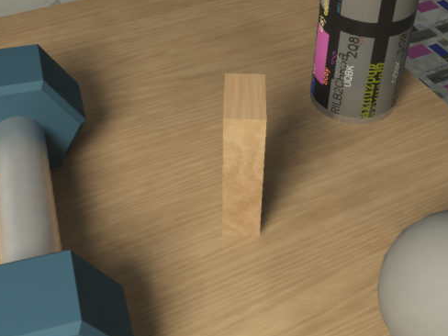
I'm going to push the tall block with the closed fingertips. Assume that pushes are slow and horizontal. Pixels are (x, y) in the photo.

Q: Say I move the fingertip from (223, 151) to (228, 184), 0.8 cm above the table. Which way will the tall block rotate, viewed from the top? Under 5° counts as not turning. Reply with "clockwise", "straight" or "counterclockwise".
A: counterclockwise
